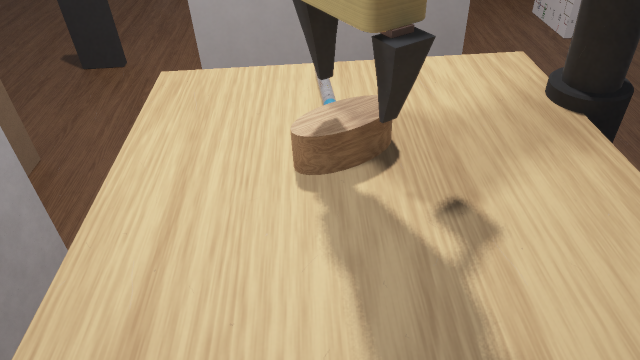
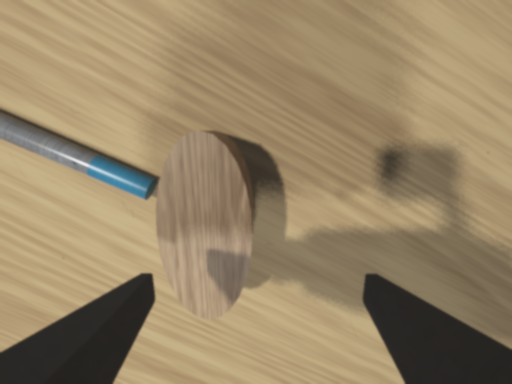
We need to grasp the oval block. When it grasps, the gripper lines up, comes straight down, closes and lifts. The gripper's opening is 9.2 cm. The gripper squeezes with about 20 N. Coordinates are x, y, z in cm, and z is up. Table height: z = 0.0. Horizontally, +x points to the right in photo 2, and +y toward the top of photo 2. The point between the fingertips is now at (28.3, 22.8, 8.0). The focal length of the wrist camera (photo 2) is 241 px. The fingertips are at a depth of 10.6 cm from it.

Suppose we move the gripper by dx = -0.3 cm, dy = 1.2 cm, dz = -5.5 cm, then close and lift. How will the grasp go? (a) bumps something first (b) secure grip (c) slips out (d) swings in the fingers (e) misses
a
